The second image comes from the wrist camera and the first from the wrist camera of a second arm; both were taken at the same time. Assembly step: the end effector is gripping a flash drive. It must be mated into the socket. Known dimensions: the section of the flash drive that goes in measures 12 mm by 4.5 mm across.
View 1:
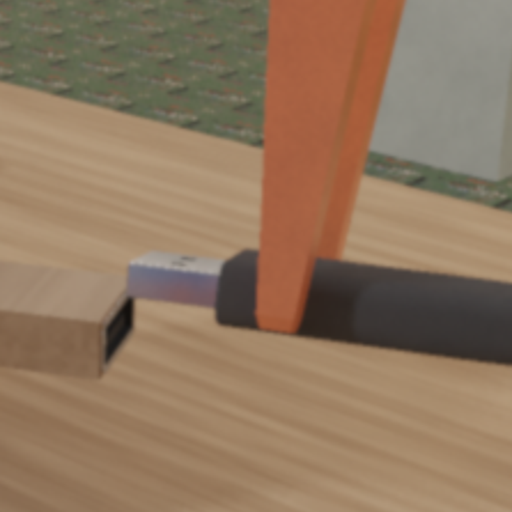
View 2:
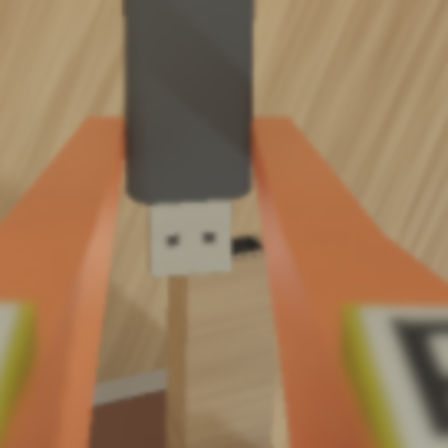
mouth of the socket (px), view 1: [119, 327]
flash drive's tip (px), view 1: [138, 273]
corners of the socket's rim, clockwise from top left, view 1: [133, 289], [133, 327], [104, 367], [104, 328]
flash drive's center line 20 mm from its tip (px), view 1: [292, 293]
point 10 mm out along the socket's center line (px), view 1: [197, 337]
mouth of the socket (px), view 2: [222, 248]
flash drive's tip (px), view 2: [188, 268]
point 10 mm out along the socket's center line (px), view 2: [223, 189]
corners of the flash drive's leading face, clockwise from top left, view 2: [146, 264], [224, 258], [231, 272], [150, 278]
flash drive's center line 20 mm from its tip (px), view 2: [188, 141]
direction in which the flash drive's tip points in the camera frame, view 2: [0.01, 0.97, 0.22]
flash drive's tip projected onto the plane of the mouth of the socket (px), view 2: [188, 269]
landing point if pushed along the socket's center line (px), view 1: [136, 273]
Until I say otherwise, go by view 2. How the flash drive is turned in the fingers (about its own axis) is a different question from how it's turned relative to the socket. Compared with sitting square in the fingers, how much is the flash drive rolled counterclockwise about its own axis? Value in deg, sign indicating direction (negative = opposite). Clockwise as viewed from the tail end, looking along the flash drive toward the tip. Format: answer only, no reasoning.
+11
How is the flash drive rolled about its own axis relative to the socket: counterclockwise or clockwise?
clockwise
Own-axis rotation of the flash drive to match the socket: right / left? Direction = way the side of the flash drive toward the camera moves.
right
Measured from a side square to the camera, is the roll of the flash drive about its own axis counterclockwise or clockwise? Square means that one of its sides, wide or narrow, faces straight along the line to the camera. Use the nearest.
counterclockwise
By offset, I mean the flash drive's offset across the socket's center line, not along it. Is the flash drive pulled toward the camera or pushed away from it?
pulled
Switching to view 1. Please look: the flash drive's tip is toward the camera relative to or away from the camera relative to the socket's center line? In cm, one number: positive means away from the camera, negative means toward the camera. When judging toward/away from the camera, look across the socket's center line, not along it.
+0.53
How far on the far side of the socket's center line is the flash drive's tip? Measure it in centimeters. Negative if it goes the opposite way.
+0.53
